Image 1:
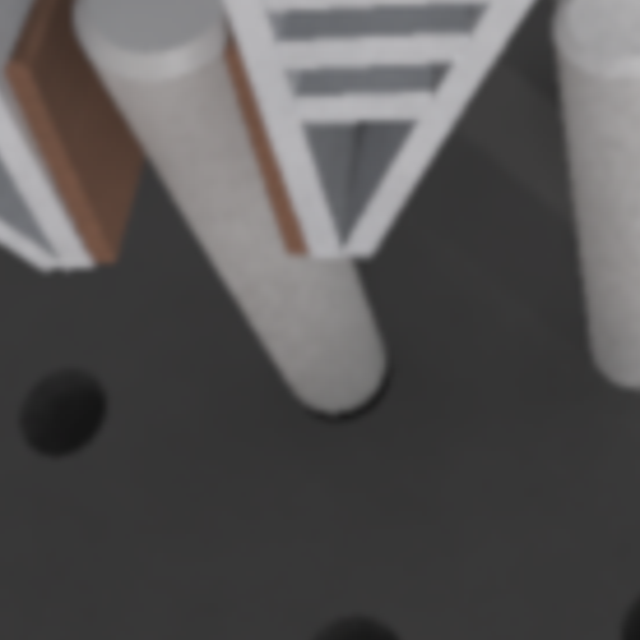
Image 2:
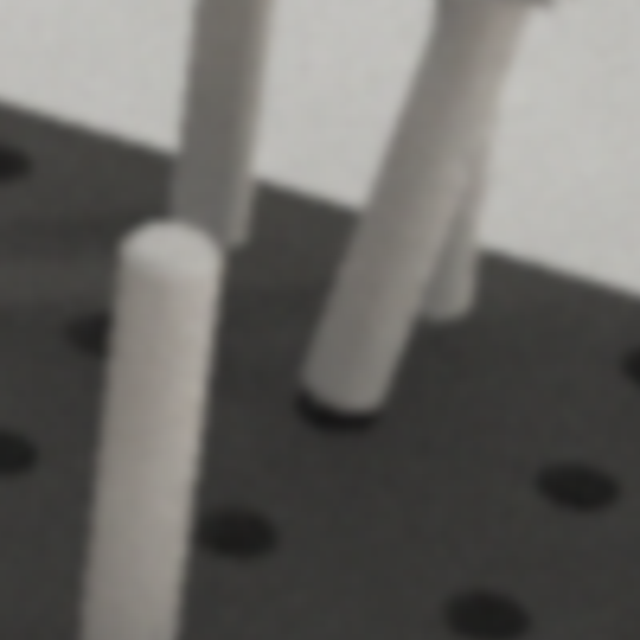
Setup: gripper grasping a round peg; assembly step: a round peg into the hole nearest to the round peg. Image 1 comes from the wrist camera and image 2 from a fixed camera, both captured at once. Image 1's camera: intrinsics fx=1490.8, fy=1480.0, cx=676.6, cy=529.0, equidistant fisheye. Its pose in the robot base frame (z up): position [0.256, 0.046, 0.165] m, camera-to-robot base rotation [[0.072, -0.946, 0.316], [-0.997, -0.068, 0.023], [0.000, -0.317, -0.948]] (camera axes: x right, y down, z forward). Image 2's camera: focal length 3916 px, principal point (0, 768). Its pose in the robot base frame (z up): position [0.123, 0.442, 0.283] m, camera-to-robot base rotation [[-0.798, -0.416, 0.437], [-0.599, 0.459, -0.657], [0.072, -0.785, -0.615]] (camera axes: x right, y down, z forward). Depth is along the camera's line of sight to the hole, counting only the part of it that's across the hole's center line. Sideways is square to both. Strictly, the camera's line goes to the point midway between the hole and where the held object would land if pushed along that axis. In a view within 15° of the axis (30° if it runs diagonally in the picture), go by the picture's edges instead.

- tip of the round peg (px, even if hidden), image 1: (336, 365)
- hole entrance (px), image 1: (341, 375)
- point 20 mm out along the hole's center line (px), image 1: (297, 286)
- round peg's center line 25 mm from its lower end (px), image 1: (299, 289)
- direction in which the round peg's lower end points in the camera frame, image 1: [-0.09, 0.16, 0.98]
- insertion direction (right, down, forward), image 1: [0.00, 0.32, 0.95]
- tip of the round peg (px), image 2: (339, 392)
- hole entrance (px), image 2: (337, 409)
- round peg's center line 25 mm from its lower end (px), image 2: (405, 219)
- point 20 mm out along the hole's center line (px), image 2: (358, 267)
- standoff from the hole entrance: 2 mm
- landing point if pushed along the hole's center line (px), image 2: (336, 409)
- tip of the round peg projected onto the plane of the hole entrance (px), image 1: (341, 375)
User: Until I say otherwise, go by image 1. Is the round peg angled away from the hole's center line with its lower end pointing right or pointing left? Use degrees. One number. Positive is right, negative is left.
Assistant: 0
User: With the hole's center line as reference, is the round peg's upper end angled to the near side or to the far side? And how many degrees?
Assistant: 11 degrees to the near side
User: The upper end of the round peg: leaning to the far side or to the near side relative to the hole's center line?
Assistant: near side
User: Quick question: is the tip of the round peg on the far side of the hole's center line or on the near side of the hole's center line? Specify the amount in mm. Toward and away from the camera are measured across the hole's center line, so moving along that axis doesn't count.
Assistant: 0 mm
